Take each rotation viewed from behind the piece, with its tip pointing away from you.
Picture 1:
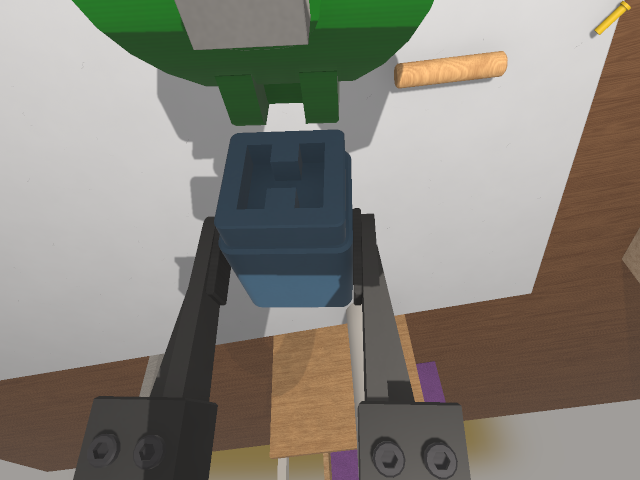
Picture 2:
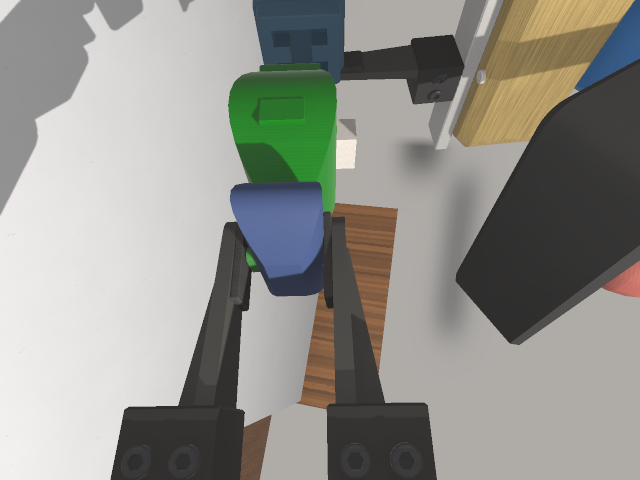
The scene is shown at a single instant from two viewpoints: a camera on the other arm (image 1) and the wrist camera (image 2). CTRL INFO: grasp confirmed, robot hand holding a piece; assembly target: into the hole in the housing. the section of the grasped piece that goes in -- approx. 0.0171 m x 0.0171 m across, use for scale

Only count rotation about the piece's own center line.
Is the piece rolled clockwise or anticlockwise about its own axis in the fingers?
clockwise
